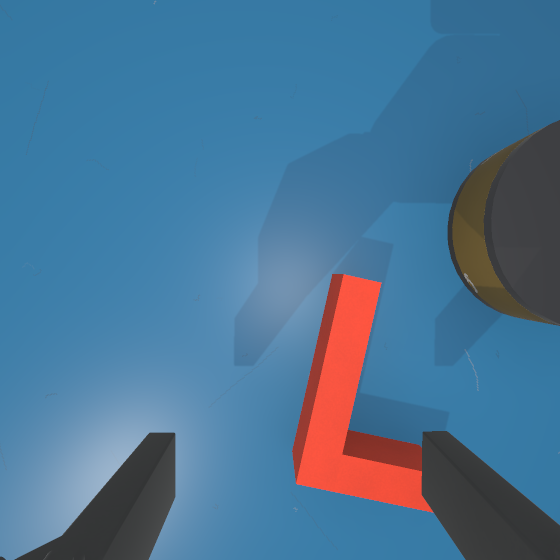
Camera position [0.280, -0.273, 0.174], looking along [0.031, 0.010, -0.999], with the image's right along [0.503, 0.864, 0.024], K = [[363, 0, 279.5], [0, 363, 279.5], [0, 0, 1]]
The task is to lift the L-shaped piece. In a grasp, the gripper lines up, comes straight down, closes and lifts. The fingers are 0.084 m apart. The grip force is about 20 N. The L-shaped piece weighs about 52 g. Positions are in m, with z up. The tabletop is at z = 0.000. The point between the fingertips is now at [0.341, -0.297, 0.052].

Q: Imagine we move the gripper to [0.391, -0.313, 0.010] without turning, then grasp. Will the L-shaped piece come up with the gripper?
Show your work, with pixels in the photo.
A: Open fingertips: [224, 525] and [406, 523]
Their height above the table: 0.010 m
Way in: clear.
Between the pads: nothing. They close 0.007 m to the side of it.
Answer: No.
